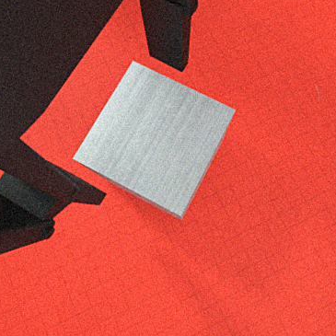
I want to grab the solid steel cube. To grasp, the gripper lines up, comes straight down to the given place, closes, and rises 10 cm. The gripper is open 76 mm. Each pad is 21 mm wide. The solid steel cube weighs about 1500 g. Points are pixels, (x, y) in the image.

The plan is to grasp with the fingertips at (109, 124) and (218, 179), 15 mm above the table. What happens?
It's held firmly, and lifts cleanly.
